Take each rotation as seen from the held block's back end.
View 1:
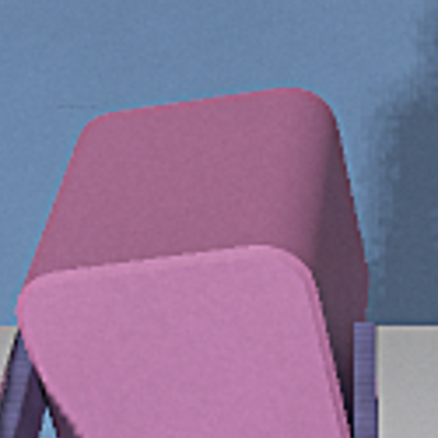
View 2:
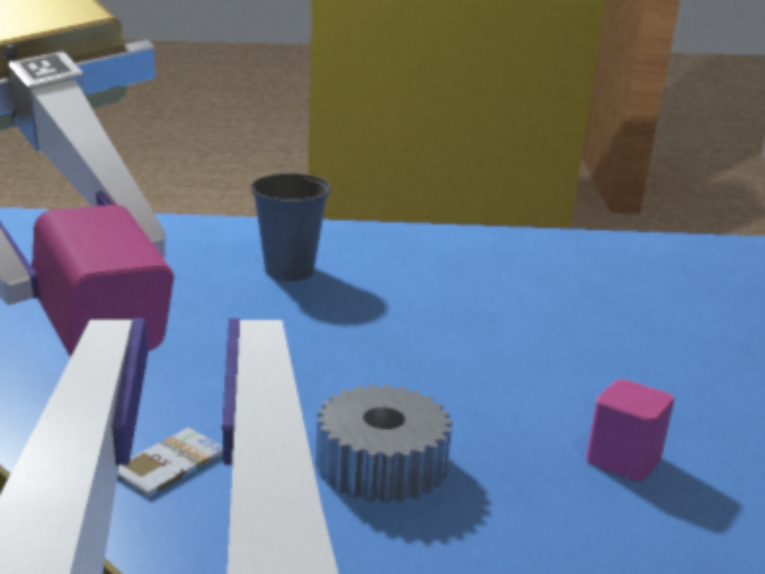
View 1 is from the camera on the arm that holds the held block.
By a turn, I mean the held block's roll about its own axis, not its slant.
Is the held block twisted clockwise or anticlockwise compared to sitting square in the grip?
anticlockwise
